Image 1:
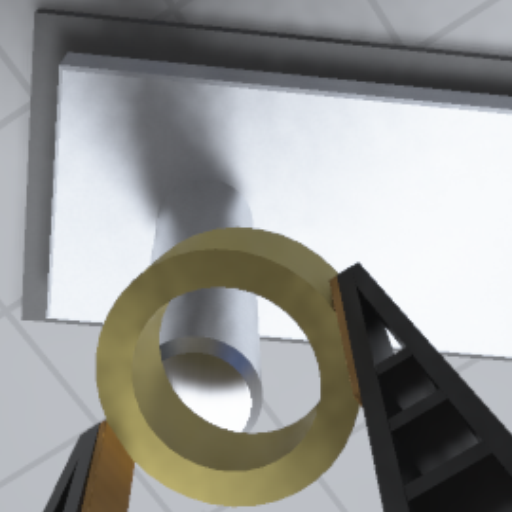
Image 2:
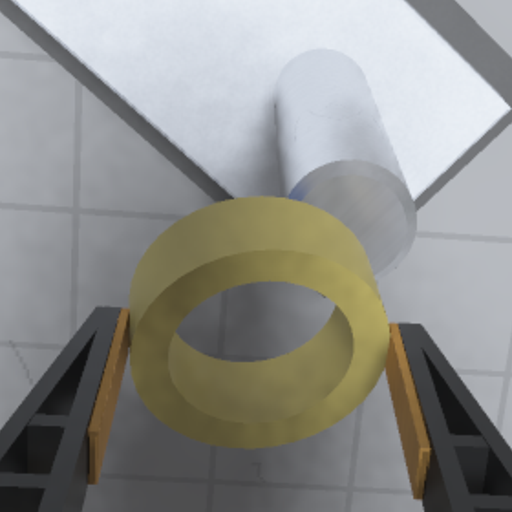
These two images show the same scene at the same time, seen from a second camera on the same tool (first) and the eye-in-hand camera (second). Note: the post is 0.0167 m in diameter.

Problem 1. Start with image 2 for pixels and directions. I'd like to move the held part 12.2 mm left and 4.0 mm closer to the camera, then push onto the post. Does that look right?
No. That move goes the wrong way. Tilt the held part's tail end 4.9 deg left and 14.1 deg closer to the camera, pivoting on its leading end. Move the held part 12.2 mm right and 4.0 mm closer to the camera. Then push it straight on.
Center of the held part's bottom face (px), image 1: (245, 348)
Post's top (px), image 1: (194, 403)
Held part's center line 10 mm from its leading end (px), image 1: (224, 380)
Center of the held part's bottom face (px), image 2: (252, 296)
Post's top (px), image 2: (350, 228)
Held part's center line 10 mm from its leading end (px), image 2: (261, 355)
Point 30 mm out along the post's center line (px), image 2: (375, 346)
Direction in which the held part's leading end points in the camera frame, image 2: [-0.14, -0.53, 0.84]
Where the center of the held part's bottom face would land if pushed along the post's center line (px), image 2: (252, 268)
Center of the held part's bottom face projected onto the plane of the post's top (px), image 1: (244, 318)
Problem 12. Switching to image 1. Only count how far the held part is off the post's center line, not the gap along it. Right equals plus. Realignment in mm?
-5.8 mm
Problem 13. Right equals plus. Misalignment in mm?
5.8 mm
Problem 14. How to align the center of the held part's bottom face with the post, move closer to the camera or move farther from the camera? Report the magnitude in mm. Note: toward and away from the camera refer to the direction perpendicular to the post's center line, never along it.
Farther, 11.4 mm
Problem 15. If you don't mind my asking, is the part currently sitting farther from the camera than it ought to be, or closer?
closer
